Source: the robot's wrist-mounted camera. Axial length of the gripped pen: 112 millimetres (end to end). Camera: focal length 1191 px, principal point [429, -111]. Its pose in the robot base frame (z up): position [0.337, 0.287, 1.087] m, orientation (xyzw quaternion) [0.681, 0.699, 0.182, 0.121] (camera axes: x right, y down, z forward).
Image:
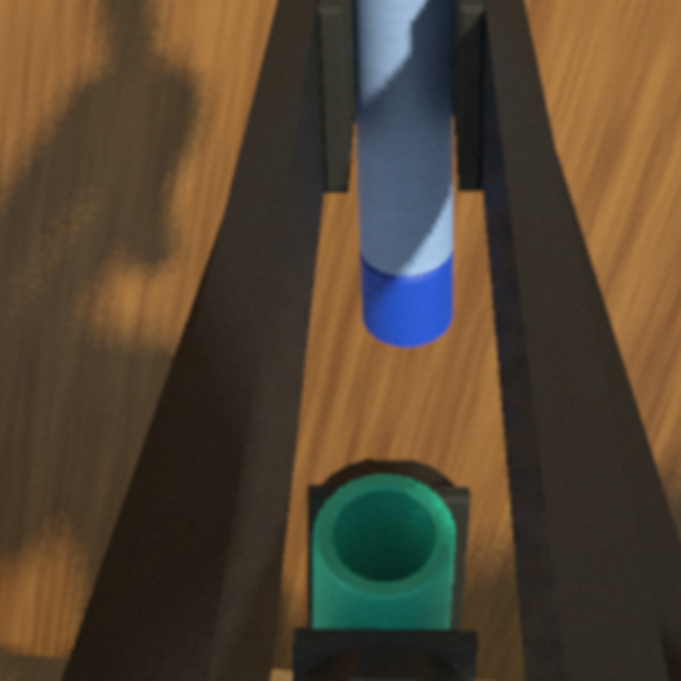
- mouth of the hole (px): [384, 531]
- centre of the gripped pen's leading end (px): [407, 320]
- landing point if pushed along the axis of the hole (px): [401, 454]
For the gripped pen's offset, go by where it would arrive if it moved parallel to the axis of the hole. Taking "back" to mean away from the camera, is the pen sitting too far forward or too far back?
too far back
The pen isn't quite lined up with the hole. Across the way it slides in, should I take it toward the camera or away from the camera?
toward
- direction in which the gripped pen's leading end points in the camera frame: [0.00, 0.92, 0.38]
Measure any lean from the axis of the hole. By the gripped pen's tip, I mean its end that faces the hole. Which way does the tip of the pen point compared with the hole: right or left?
Right
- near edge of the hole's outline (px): [382, 579]
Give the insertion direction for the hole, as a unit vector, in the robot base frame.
[1.00, 0.00, 0.03]
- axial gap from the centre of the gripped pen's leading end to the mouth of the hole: 0.0215 m
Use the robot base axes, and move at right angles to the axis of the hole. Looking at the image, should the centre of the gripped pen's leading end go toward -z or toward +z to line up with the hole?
+z
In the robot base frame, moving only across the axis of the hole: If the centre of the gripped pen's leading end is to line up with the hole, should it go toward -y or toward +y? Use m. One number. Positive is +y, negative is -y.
-0.0026
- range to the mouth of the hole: 15.8 cm
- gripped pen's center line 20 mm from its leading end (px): [405, 179]
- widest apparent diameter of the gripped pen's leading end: 73 px
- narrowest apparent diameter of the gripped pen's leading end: 52 px
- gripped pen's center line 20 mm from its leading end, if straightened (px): [413, 180]
